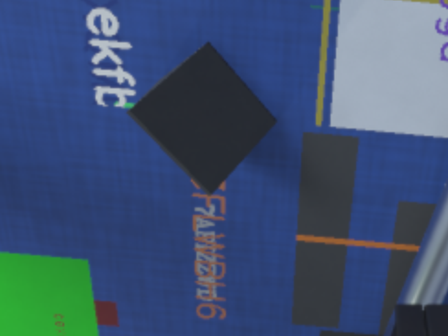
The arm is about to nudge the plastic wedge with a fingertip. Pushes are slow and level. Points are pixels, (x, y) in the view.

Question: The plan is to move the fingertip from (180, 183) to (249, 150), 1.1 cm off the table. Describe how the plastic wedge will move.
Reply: It slides, and turns counterclockwise by about 25° (seen from above).
